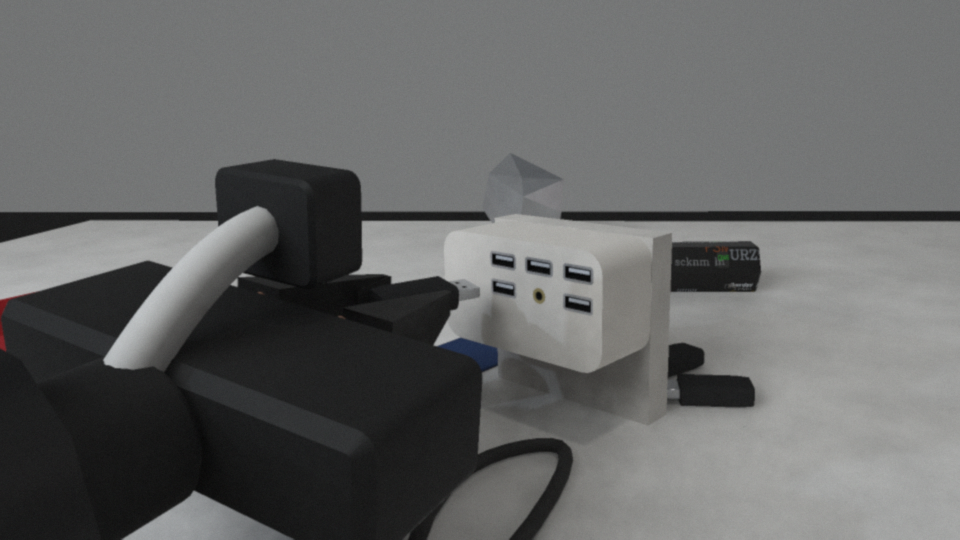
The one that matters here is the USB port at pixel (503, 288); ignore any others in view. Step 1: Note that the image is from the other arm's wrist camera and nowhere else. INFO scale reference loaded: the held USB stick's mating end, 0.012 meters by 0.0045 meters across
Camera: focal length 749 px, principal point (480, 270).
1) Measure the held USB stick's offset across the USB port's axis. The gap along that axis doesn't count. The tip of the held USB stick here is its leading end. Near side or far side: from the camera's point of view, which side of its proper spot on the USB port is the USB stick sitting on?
Far side
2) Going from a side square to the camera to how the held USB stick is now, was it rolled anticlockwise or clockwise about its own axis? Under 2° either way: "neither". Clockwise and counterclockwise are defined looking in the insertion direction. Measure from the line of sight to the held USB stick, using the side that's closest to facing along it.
clockwise
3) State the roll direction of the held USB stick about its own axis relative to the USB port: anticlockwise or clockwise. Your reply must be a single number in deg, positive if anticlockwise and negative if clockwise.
-7
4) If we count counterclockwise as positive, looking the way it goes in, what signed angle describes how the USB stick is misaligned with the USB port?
-7°
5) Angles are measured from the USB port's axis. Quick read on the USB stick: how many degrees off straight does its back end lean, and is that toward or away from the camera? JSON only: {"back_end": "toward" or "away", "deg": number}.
{"back_end": "away", "deg": 10}
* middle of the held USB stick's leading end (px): (472, 287)
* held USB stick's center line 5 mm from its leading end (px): (462, 289)
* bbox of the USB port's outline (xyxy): [492, 280, 514, 296]
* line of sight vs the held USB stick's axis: 57°
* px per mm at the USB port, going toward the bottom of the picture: 2.4
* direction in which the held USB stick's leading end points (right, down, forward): [0.82, -0.14, 0.55]
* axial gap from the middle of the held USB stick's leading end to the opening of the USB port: 13.5 mm
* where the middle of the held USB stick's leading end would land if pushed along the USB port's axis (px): (494, 281)
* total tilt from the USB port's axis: 11°
